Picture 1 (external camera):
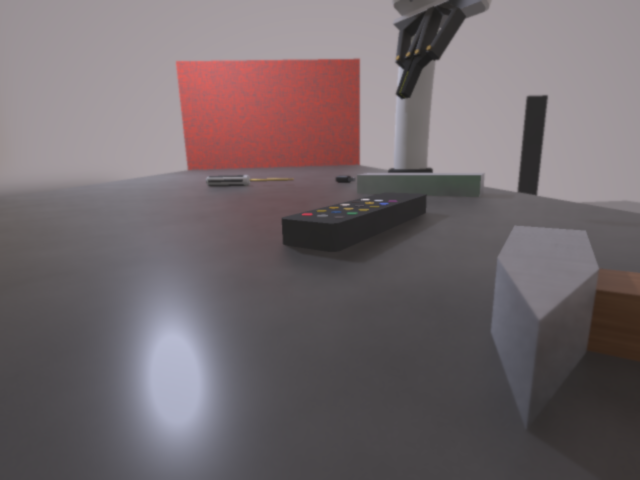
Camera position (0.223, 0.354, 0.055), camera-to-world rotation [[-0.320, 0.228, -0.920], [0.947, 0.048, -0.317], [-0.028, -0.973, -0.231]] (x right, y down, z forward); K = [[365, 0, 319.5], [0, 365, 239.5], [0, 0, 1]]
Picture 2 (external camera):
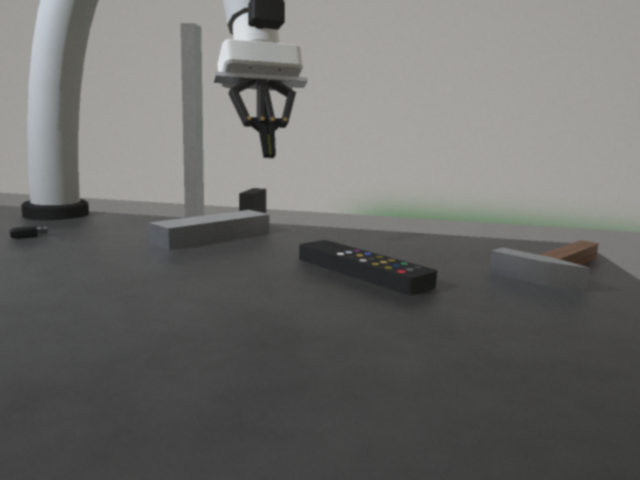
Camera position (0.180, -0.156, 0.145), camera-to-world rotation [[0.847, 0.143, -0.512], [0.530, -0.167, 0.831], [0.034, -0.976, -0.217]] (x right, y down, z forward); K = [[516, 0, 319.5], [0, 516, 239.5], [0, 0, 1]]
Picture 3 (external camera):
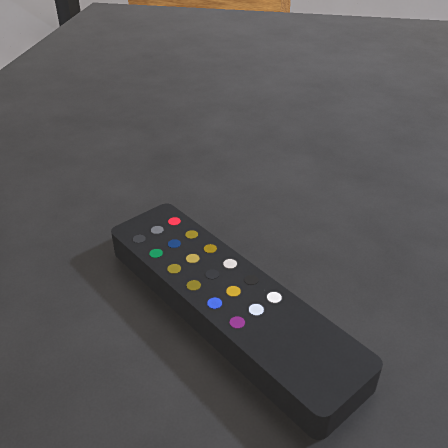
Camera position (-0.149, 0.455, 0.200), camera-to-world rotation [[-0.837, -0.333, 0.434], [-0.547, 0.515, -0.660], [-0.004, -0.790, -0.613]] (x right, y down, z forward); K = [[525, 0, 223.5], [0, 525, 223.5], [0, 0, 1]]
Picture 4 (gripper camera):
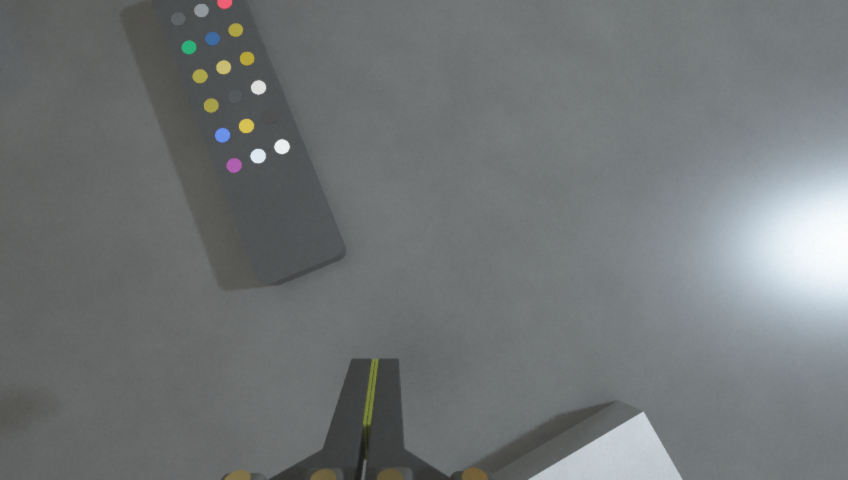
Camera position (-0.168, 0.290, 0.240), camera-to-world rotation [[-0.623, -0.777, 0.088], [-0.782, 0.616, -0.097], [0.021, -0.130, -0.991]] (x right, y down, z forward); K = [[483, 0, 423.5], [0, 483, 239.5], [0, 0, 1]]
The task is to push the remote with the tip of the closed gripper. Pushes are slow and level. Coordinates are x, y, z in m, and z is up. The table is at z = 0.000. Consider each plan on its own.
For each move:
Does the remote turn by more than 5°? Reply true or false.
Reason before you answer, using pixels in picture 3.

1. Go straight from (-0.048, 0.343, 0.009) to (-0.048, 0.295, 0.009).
Center of mass: (228, 299)
Path: (173, 356) to (232, 292)
The line of the push goes through the center of mass.
That leaves almost no lever to turn it.
Answer: false

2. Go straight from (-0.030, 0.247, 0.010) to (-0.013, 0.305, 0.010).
Center of mass: (228, 299)
Path: (248, 229) to (164, 276)
Looking along the push, its line passes 0.032 m right of the center of mass.
Pushing on the right turns it counterclockwise.
Answer: true
